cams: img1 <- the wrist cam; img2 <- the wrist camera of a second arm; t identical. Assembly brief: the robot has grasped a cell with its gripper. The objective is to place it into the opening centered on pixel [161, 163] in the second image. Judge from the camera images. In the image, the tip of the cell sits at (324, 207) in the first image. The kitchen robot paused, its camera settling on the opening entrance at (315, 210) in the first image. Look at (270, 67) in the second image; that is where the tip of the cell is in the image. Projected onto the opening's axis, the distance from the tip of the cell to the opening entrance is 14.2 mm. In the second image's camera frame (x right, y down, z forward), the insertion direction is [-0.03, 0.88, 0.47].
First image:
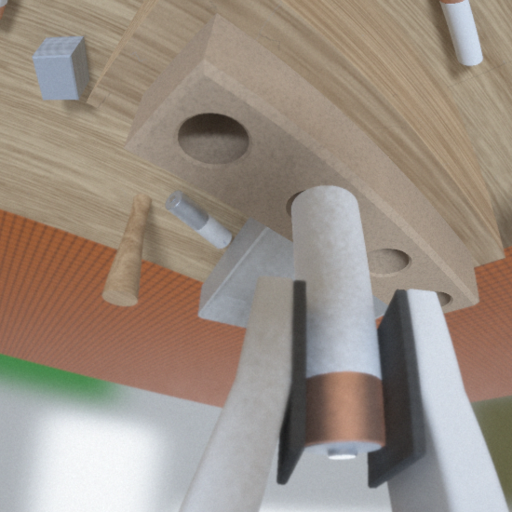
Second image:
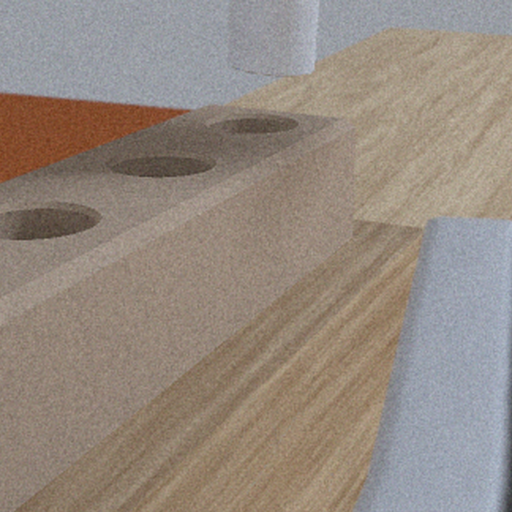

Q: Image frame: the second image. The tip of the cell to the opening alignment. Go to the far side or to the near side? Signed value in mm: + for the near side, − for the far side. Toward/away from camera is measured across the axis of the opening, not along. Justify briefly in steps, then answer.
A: The second image: tip at (270, 67), opening at (161, 163)
The first image: tip at (324, 207), opening at (315, 210)
Let g be the gap along the axis, d the offset away from the second image's camera, and s the offset to the right in the second image
s ≈ 18.3 mm
In the second image it looks 14.9 mm out along the axis: 0.97 g + 0.24 d - 0.01 s = 14.9
In the first image it looks 1.9 mm across the axis (right is positive): -0.92 d + 0.39 s = 1.9
Solving: g = 14.1 mm, d = 5.7 mm
Answer: 5.7
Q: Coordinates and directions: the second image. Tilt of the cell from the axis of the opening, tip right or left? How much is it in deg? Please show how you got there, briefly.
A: Tip at (270, 67)
10 mm back along its center line: (274, 3)
If it were straight, that would be at (269, 2)
The difference has a component of 4.1 px right
At about 6.27 px/mm, that's 4.1 / 6.27 = 0.7 mm
Its back end leans asin(0.7 / 10) = 4° that way, so its tip points left
Answer: left, 4°
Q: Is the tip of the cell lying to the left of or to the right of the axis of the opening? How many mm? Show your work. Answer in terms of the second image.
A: Tip at (270, 67), opening at (161, 163)
Gap along the axis ≈ 14.2 mm
Pushed straight in, it lands at (271, 154)
Its miss has a component of 110.7 px right
Scale that way ≈ 6.03 px/mm
Offset = 110.7 / 6.03 = 18.4 mm
Answer: right, 18.4 mm
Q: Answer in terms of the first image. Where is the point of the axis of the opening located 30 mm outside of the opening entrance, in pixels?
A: (316, 311)
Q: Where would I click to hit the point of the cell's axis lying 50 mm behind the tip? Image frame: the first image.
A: (342, 449)
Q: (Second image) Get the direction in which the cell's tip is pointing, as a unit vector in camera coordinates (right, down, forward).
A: [-0.10, 0.87, 0.49]
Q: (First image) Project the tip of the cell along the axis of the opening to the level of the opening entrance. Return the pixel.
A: (322, 161)
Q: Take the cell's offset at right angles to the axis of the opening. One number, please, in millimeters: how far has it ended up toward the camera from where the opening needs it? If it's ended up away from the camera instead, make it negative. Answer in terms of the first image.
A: +19.1 mm
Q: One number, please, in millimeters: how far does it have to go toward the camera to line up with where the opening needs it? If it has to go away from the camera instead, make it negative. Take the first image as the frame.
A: -19.1 mm
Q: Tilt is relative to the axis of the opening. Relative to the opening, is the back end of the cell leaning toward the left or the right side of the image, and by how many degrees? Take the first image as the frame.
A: Toward the right side, 4 degrees
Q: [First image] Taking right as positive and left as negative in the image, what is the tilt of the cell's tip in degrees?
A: -4°
